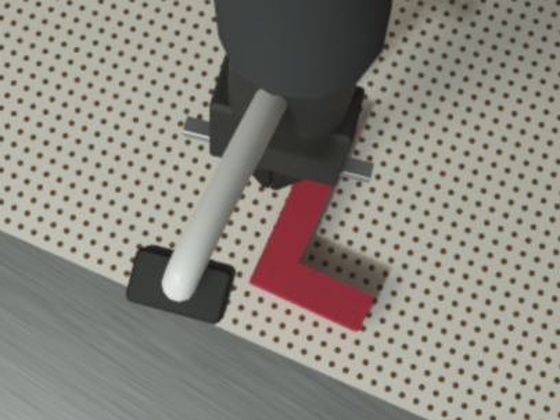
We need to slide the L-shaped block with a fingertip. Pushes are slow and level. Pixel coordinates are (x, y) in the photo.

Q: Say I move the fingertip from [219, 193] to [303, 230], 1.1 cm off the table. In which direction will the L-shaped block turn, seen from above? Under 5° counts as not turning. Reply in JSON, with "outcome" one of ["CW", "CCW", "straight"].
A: {"outcome": "straight"}

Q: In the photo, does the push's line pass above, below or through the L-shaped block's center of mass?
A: Through it

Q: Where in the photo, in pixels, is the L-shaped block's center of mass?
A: [310, 233]
